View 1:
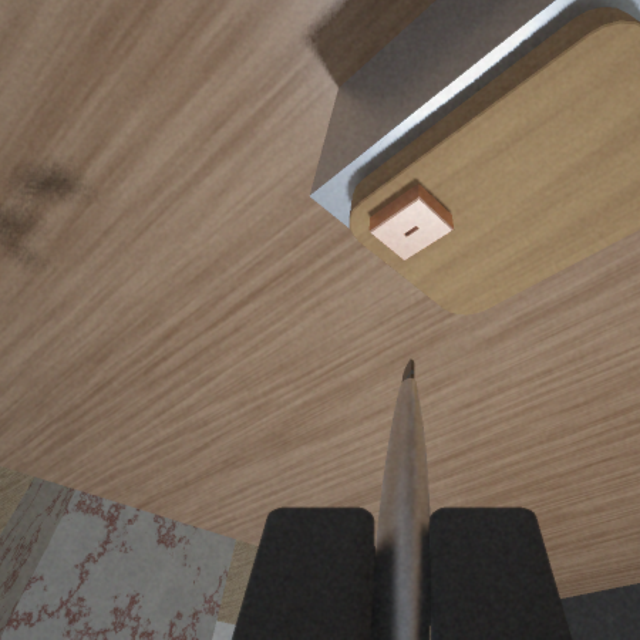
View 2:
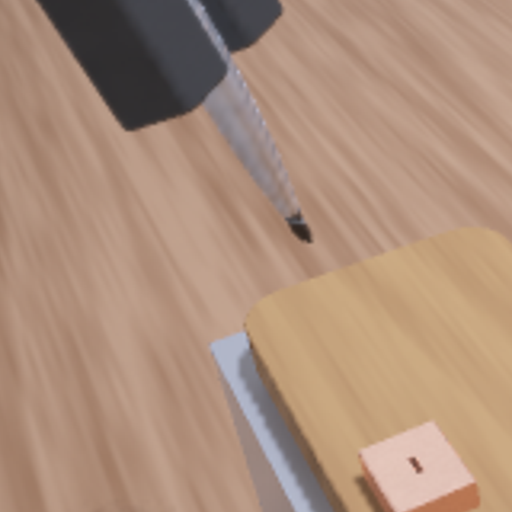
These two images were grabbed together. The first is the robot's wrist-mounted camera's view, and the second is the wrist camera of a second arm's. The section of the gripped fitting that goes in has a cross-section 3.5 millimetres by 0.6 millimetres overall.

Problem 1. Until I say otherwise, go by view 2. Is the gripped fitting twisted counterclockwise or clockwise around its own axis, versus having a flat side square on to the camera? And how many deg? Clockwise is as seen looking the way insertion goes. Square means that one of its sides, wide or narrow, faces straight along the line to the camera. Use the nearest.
Can't tell exactly from this view: probably between 7° clockwise and 41° counterclockwise. I'd look again from closer, or from another side.

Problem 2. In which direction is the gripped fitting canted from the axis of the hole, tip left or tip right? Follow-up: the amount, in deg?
14° right

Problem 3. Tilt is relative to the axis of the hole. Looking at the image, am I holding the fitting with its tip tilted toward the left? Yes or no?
No

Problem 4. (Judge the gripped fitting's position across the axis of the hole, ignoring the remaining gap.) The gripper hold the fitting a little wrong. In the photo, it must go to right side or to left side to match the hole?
Right side

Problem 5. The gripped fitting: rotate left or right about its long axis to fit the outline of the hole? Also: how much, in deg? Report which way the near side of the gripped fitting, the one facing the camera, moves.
Hard to tell from this view: somewhere between 46° left and 17° left. A closer look or another angle would help.

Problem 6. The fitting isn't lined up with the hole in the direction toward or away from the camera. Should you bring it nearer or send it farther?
Nearer

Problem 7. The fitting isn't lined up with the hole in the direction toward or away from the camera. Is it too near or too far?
Too far

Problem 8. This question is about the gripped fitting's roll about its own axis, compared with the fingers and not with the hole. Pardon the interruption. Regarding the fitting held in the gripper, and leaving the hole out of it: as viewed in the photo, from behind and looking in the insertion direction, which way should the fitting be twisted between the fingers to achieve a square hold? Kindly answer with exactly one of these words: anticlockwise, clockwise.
anticlockwise

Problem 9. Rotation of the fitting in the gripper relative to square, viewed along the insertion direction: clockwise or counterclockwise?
Clockwise

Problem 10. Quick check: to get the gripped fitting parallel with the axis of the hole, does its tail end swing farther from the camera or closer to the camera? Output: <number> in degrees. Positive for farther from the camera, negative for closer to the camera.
-5

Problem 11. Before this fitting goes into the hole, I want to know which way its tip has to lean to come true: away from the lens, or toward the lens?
Away from the lens
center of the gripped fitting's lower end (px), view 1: (408, 363)
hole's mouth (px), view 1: (411, 231)
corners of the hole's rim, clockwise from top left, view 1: (403, 234), (416, 226), (419, 228), (406, 236)
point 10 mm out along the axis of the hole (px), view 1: (412, 260)
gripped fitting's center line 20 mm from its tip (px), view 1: (404, 480)
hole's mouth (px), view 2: (415, 464)
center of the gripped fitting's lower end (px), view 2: (306, 241)
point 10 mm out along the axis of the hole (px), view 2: (406, 417)
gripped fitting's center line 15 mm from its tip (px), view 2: (255, 149)
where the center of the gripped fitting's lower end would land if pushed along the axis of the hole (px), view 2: (360, 463)
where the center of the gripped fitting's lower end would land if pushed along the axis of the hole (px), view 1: (406, 203)

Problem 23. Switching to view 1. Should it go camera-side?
No.

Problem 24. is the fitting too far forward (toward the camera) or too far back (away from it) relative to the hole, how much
too far forward, 9 mm
